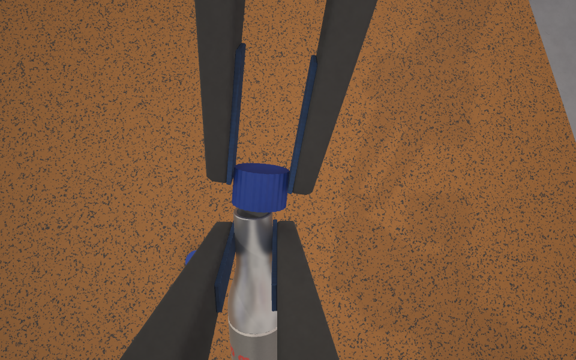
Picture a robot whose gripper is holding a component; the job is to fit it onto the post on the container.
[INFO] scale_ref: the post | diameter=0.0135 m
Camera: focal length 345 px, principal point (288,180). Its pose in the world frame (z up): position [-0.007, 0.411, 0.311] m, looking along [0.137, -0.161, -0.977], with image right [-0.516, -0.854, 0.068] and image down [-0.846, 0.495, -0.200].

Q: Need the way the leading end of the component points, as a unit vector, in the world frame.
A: [-0.74, 0.53, -0.41]
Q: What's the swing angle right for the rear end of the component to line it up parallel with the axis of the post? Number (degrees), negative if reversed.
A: -6
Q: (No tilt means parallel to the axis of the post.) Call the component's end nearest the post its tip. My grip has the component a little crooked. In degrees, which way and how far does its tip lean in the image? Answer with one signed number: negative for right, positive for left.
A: 6°
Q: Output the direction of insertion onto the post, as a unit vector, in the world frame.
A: [-0.74, 0.41, -0.53]
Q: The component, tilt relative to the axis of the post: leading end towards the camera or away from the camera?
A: Towards
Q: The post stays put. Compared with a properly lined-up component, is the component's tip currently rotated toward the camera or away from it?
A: The tip is rotated 8° toward the camera.
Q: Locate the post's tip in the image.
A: (252,210)
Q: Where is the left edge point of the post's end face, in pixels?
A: (233,211)
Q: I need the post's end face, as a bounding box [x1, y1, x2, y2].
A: [233, 202, 272, 219]
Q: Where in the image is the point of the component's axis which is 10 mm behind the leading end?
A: (261,175)
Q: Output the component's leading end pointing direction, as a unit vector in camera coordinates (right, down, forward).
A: [-0.10, 0.97, 0.21]
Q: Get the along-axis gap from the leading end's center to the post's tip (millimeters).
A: 2.5 mm
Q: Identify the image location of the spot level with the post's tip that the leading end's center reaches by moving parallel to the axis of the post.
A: (259,210)
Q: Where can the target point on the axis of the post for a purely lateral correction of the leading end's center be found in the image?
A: (252,203)
